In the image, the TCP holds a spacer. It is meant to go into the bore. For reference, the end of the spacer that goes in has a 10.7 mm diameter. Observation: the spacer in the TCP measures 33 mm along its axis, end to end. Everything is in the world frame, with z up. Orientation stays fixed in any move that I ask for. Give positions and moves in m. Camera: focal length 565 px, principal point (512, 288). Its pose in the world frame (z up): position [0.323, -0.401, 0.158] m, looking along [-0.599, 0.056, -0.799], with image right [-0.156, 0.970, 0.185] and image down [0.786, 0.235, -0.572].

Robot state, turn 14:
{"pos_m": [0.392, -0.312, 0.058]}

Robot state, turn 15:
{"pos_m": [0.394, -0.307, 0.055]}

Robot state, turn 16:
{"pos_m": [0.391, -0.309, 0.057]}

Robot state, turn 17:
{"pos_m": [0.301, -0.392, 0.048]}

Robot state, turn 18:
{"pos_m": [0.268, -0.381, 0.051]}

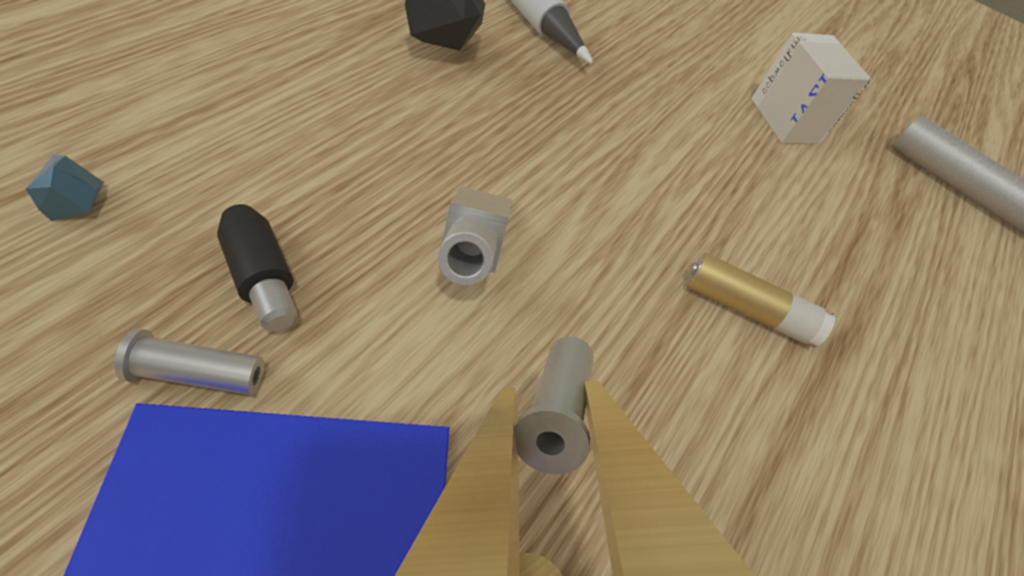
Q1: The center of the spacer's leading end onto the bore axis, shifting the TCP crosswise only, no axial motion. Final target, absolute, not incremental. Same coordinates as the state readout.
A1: [0.266, -0.412, 0.054]
